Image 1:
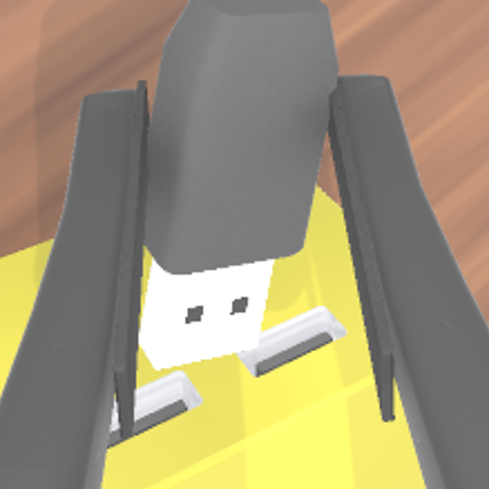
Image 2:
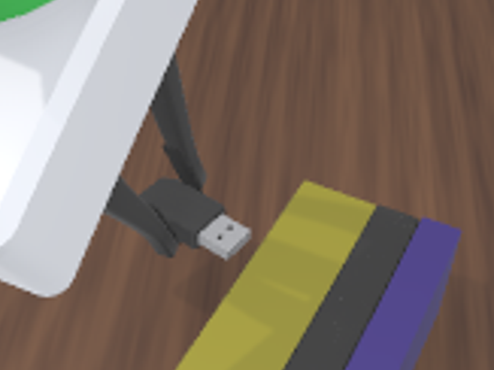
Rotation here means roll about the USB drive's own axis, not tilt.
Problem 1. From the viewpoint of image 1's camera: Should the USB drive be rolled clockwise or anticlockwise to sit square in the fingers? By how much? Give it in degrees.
Clockwise, 28.0 degrees

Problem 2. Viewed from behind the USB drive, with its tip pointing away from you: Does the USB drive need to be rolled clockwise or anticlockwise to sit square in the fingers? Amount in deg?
Clockwise, 28.0 degrees

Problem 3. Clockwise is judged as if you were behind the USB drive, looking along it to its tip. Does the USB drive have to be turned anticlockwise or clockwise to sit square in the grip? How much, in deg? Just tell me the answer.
Clockwise, 28.0 degrees

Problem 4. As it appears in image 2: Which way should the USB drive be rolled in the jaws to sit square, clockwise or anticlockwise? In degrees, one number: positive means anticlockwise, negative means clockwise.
28.0
